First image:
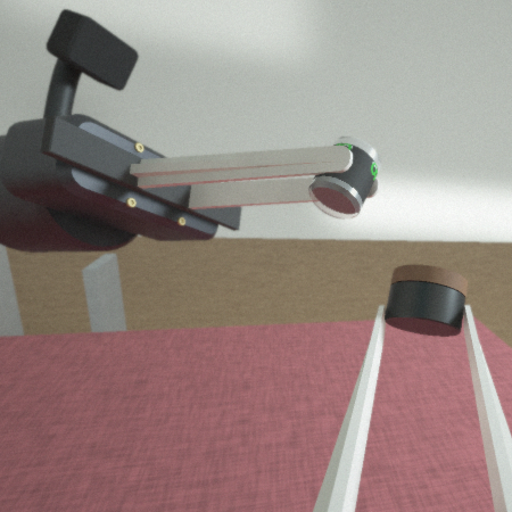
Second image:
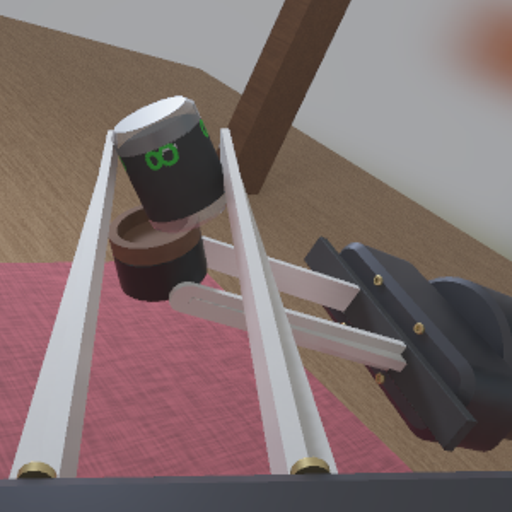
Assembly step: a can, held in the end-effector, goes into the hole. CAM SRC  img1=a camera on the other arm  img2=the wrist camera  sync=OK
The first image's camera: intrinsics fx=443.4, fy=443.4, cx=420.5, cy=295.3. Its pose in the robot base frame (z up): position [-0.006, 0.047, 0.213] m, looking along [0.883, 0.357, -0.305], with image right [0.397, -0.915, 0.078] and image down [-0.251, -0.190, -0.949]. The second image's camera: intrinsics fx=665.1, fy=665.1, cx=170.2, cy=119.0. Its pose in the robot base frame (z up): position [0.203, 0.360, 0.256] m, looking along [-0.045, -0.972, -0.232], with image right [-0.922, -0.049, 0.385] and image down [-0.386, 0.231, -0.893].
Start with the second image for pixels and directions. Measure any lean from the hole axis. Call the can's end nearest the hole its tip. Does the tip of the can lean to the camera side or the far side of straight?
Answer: It leans to the camera side, by 5.9°.
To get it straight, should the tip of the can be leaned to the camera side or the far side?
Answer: Lean it 5.9° to the far side.
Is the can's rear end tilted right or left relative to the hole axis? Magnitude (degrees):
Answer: 12.5 degrees left
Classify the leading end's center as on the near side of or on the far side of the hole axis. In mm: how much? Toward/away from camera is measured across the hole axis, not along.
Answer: 50.2 mm to the near side
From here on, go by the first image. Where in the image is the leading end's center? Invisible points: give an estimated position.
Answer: (332, 203)
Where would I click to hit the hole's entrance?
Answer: (430, 278)
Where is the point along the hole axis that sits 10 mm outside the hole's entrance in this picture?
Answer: (433, 258)
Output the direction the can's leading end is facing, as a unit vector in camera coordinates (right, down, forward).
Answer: [-0.29, 0.85, -0.44]
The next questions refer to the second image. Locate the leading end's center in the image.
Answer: (194, 212)
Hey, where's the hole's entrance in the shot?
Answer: (152, 223)
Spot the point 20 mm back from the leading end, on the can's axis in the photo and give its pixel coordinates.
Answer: (168, 154)
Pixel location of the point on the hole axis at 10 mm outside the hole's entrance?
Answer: (147, 200)
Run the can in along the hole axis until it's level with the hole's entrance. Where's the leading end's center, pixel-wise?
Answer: (209, 288)
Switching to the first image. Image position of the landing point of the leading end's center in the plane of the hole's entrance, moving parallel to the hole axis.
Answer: (320, 257)
